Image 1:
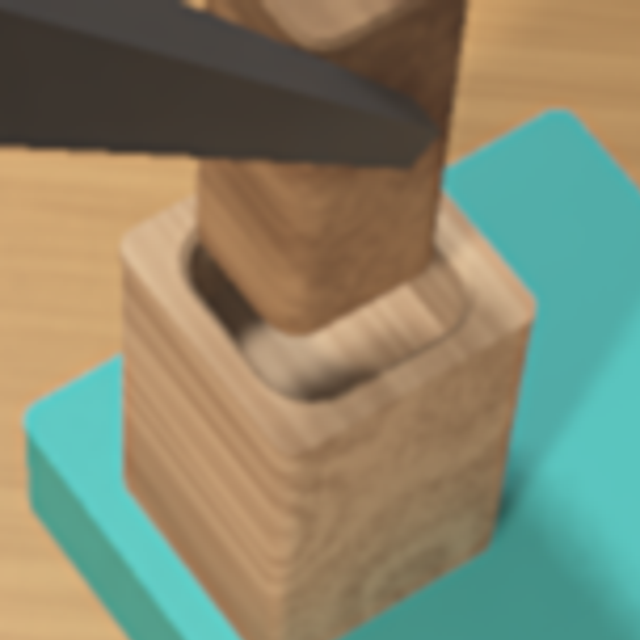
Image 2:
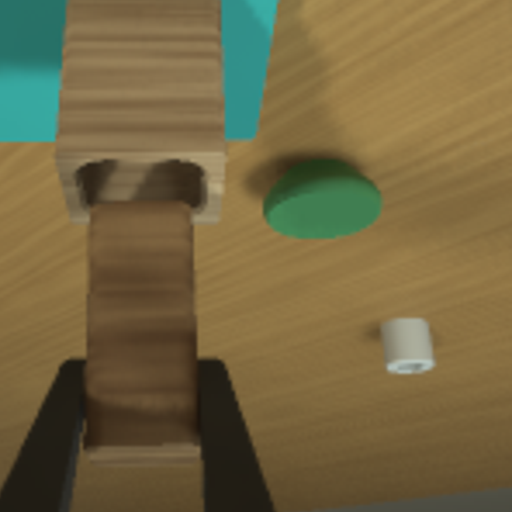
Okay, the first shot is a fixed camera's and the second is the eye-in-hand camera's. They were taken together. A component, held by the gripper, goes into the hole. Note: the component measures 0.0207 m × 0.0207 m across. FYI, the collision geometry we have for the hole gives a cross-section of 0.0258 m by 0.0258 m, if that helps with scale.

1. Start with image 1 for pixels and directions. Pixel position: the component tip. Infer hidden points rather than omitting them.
(313, 243)

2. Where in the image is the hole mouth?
(327, 275)

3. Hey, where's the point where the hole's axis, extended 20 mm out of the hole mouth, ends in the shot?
(336, 165)

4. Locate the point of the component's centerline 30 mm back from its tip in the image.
(330, 58)

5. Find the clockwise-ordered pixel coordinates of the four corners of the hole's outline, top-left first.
(165, 248), (356, 141), (490, 302), (297, 414)

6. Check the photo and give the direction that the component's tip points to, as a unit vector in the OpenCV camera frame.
[0.01, 0.41, 0.91]

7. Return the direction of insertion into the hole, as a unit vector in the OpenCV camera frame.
[0.02, 0.38, 0.93]

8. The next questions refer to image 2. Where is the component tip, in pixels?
(141, 220)

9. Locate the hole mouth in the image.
(142, 191)

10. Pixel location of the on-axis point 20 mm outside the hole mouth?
(141, 278)

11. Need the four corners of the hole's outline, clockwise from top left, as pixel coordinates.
(76, 162), (204, 162), (201, 217), (88, 217)

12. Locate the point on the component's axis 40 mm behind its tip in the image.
(143, 417)

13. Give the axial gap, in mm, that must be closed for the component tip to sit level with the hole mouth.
8.0 mm

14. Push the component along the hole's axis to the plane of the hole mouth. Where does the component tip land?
(142, 186)

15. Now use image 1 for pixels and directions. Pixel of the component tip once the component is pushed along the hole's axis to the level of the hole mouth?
(309, 285)

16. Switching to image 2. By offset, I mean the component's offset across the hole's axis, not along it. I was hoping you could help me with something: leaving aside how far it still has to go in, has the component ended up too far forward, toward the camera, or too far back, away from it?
forward

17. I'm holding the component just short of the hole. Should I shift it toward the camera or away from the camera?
I should shift it away from the camera.

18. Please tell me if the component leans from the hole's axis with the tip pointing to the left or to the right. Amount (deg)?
left, 1.5°

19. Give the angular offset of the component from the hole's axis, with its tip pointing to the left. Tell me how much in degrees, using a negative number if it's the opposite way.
+1.5

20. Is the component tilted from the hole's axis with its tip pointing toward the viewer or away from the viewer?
toward

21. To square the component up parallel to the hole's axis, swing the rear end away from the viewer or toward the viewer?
toward

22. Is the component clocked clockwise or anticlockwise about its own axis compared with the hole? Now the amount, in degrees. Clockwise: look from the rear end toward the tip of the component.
clockwise, 0.2°
